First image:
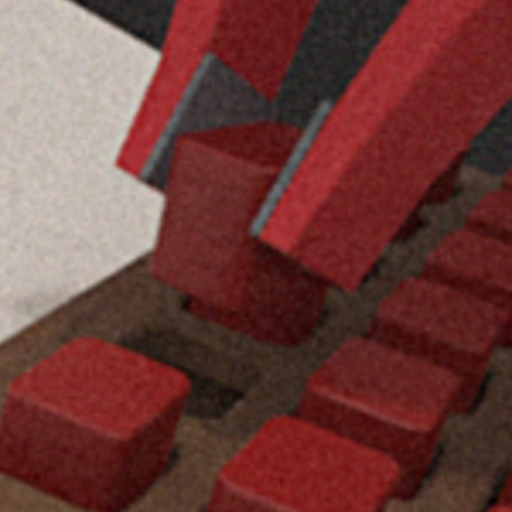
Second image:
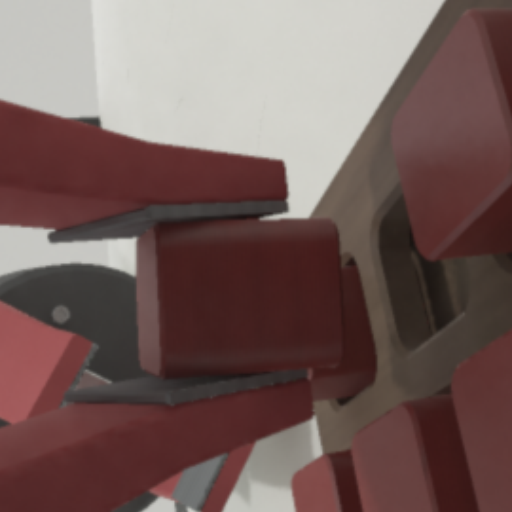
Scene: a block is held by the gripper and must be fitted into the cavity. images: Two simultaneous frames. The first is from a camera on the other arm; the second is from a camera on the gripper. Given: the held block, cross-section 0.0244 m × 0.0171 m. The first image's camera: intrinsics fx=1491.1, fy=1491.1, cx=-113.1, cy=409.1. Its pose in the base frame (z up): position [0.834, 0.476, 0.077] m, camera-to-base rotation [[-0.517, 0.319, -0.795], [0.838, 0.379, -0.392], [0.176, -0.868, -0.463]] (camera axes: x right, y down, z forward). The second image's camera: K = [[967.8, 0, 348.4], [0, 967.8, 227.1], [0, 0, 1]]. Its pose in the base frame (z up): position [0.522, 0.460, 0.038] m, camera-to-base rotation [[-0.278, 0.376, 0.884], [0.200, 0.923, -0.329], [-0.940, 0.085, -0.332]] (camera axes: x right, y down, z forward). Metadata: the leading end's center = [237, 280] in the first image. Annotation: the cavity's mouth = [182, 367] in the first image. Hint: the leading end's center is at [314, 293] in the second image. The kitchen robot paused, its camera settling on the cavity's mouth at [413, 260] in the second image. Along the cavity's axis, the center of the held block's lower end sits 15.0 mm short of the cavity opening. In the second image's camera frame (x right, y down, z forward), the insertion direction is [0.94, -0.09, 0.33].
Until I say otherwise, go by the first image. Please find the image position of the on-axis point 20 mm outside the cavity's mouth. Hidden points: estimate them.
[219, 244]
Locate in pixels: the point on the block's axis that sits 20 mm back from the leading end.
[270, 146]
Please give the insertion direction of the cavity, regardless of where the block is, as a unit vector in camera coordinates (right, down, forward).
[-0.18, 0.87, 0.46]
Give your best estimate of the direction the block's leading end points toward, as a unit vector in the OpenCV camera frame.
[-0.12, 0.89, 0.44]
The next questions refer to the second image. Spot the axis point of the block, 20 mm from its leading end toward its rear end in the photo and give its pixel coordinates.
[150, 301]
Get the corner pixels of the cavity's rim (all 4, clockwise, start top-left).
[433, 146], [472, 300], [396, 360], [367, 229]
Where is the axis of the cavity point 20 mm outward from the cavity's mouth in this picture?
[267, 276]
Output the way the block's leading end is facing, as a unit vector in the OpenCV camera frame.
[0.95, -0.03, 0.31]
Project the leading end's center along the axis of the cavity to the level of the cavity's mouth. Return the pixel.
[425, 280]
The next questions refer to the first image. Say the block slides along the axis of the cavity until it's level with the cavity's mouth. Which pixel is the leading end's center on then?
[209, 372]
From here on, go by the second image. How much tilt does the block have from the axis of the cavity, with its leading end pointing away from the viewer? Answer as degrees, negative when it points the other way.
-1
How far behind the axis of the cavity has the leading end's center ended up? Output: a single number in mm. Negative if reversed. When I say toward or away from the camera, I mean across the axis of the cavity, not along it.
-3.1
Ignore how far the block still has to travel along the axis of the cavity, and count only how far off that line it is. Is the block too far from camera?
No
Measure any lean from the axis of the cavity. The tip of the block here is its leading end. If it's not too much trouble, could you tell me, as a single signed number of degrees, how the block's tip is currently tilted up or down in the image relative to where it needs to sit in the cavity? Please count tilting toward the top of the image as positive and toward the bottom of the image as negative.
-3°
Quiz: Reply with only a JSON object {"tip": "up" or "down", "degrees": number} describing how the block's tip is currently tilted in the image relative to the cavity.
{"tip": "down", "degrees": 3}
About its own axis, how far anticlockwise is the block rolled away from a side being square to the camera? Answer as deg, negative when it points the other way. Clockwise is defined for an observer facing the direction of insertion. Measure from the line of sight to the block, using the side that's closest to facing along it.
+1
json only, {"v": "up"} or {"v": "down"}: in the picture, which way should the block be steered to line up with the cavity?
{"v": "up"}
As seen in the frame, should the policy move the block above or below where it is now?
Above
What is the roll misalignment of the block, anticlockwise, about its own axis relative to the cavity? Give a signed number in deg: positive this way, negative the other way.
-17
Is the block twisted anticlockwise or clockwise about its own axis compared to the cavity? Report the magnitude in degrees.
Clockwise, 17 degrees
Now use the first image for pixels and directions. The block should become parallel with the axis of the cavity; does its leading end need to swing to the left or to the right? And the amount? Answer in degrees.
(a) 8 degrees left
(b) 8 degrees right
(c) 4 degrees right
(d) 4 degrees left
d
